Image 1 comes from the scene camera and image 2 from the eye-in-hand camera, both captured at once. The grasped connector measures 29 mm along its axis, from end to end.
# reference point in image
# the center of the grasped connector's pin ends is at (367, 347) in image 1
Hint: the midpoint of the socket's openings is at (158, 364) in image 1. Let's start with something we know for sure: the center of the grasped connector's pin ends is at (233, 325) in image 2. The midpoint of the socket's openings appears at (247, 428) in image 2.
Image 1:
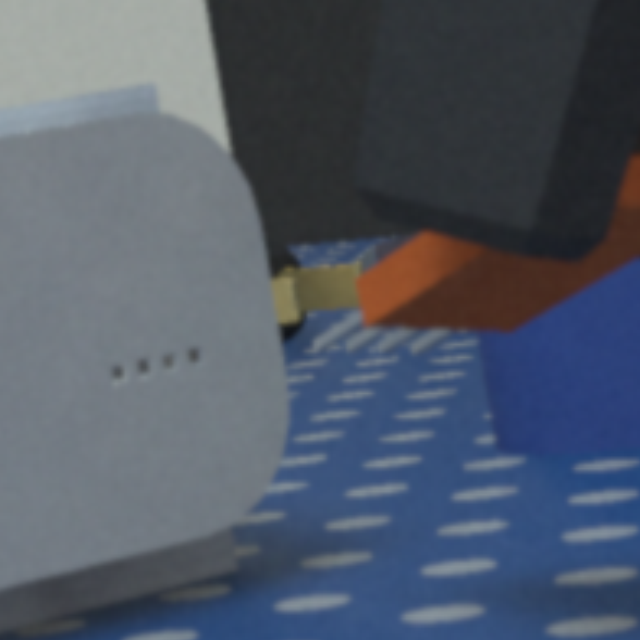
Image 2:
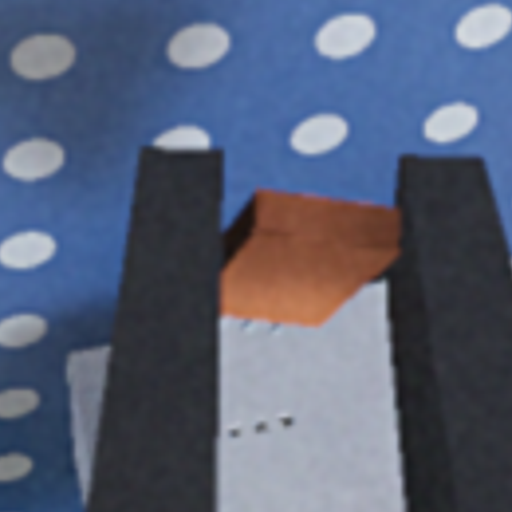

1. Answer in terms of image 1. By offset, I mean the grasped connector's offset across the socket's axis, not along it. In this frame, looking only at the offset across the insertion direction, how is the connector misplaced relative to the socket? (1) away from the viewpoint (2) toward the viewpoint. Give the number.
1

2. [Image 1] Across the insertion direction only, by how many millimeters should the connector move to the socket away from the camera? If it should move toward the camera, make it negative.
-2 mm

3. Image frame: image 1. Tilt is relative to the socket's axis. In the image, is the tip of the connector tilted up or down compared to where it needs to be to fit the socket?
down

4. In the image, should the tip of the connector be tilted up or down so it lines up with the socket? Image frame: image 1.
up

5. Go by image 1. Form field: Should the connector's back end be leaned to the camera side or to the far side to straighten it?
The back end should be leaned 11° to the far side.

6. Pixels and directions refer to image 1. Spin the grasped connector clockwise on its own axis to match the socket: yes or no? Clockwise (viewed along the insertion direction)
no
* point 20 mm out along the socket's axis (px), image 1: (360, 353)
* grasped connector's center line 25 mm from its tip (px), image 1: (589, 207)
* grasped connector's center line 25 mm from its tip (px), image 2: (313, 237)
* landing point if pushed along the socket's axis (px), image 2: (227, 433)
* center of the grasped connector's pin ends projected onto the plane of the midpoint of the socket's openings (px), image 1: (178, 358)
